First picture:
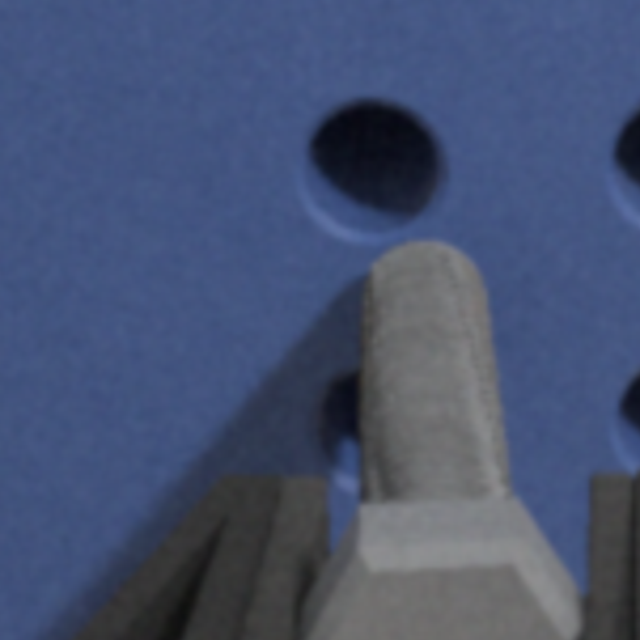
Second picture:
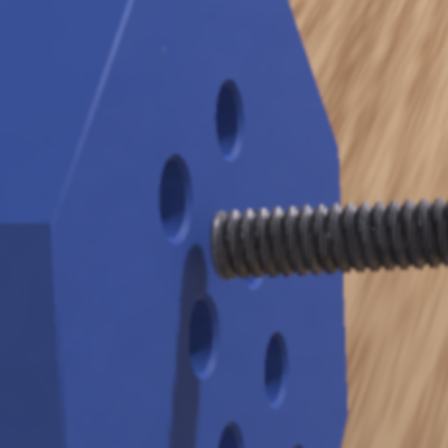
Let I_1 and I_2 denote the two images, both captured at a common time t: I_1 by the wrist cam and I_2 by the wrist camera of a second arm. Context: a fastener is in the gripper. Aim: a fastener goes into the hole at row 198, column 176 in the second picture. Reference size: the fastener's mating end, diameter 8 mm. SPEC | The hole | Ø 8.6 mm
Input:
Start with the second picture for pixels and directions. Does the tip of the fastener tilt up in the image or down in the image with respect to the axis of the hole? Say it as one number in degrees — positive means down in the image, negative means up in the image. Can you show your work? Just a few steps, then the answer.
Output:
Tip at (219,245)
20 mm back along its center line: (394,235)
If it were straight, that would be at (393,245)
The difference has a component of 9.9 px up in the image
At about 9.2 px/mm, that's 9.9 / 9.2 = 1.1 mm
Its tail end leans asin(1.1 / 20) = 3° that way, so its tip points down in the image
Answer: +3
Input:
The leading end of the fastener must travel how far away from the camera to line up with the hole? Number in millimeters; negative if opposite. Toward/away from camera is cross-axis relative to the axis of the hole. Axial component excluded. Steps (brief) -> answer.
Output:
The second picture: tip at (219,245), hole at (176,198)
The first picture: tip at (423,297), hole at (371,171)
Let g be the gap along the axis, d the offset away from the second picture's camera, and s the offset downward in the second picture
s ≈ 5.1 mm
In the second picture it looks 4.8 mm out along the axis: 0.93 g + 0.37 d - 0.01 s = 4.8
In the first picture it looks 4.7 mm across the axis (right is positive): 0.96 d - 0.28 s = 4.7
Solving: g = 2.7 mm, d = 6.4 mm
Answer: -6.4
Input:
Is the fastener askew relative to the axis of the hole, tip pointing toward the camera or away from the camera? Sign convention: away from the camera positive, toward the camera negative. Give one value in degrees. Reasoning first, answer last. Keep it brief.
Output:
If it were straight, the fastener would be seen about 70° from end-on
It's seen about 72° from end-on
Its tail end leans 72 - 70 = 2° away from the camera, so its tip points toward the camera
Answer: -2
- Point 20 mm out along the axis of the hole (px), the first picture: (351,276)
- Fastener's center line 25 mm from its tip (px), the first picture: (432,438)
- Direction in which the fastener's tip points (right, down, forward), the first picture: [-0.09, -0.27, 0.96]
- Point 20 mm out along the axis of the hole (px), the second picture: (354,197)
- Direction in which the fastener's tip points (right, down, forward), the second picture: [-0.98, 0.06, 0.21]
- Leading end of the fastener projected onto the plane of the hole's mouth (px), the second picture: (197,245)
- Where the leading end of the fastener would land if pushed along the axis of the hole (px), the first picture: (425,284)
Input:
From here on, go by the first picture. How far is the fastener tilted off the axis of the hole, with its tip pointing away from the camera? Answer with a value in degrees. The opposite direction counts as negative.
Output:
+2
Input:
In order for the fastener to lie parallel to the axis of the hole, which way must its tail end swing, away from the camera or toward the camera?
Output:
Away
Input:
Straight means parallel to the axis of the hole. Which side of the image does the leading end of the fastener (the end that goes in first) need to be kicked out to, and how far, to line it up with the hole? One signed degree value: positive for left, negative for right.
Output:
-3°
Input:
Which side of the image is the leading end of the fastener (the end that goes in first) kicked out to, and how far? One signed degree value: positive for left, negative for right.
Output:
3°
